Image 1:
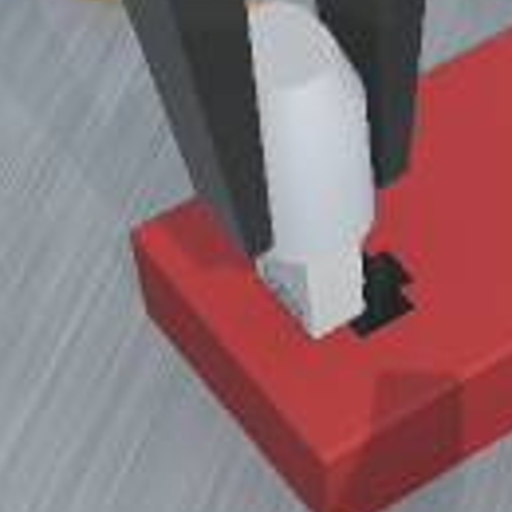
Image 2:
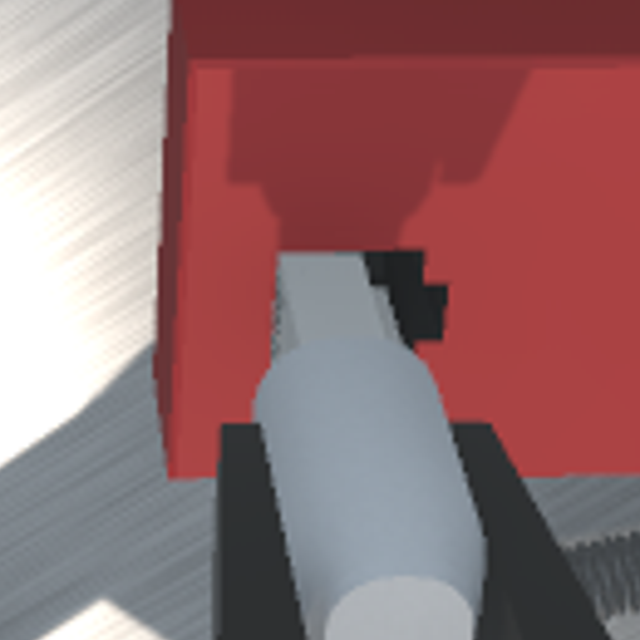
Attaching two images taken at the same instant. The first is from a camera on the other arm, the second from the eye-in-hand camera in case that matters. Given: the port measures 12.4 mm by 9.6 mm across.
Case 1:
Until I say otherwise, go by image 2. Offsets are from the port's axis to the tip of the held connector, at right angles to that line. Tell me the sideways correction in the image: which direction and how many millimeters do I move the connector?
Right, 4.7 mm
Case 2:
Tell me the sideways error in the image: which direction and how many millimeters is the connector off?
Left, 4.7 mm
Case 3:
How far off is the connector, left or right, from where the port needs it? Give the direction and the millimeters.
4.7 mm left
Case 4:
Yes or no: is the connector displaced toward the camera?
Yes
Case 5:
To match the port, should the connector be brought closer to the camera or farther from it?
Farther
